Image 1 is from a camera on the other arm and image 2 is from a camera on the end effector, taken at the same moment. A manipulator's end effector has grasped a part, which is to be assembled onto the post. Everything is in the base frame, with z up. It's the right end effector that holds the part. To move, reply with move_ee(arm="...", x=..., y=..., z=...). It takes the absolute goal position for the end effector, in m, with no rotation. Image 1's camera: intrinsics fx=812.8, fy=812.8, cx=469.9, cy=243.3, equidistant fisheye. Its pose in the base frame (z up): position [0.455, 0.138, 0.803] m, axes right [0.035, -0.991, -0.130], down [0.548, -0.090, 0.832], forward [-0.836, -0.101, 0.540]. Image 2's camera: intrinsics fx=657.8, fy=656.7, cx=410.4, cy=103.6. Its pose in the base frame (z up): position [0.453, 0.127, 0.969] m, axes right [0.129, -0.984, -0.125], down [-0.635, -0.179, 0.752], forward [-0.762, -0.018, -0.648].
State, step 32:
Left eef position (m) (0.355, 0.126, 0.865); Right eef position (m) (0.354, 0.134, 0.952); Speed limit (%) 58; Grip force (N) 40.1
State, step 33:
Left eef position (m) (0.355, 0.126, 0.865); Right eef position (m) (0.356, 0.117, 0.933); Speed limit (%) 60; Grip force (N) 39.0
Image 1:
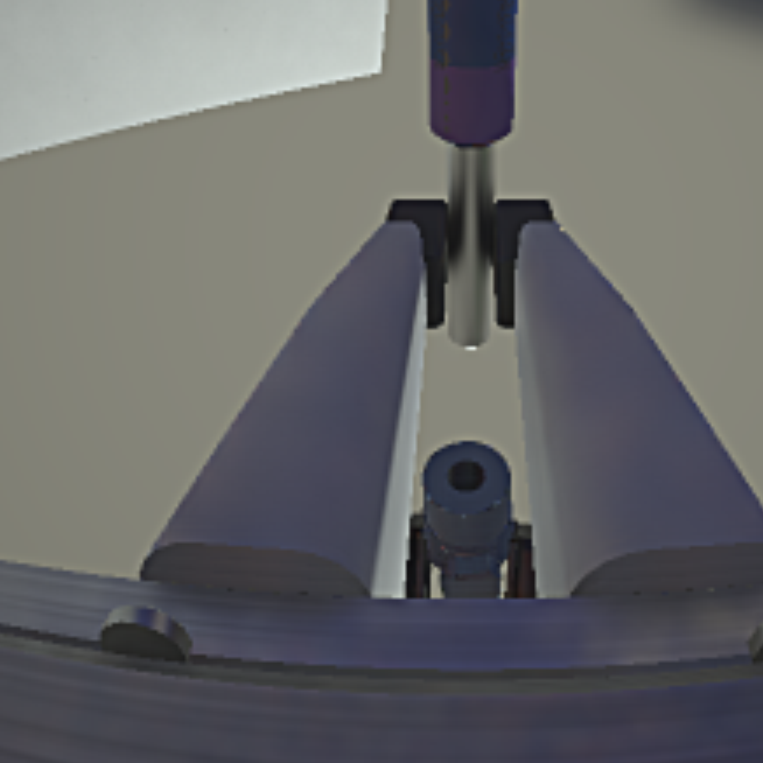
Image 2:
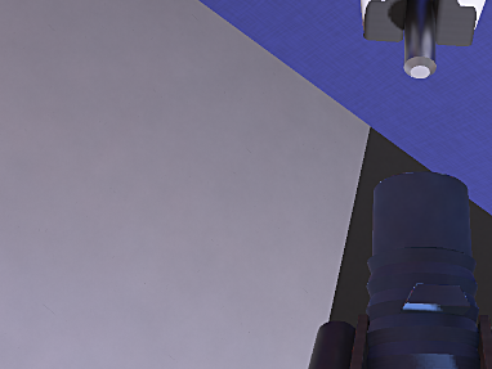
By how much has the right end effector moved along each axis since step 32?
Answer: (0.002, -0.017, -0.019)
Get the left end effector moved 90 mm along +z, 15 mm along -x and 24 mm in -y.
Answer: move_ee(arm="left", x=0.340, y=0.102, z=0.955)
